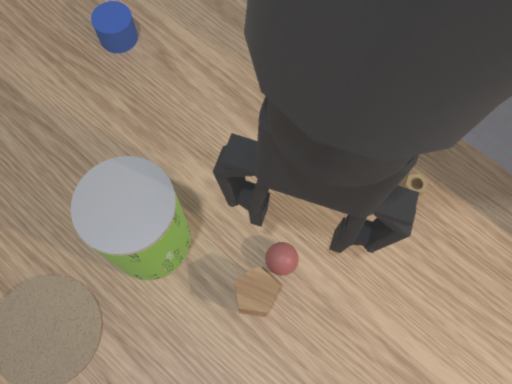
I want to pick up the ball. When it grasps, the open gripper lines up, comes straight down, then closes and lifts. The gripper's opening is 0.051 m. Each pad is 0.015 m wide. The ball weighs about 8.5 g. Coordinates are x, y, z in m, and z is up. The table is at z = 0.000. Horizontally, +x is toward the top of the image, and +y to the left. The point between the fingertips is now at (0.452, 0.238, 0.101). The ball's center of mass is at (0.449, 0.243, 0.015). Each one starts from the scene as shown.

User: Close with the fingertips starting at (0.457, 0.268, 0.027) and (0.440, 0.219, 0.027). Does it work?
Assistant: No.

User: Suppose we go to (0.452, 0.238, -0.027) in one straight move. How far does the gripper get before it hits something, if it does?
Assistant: About 0.102 m
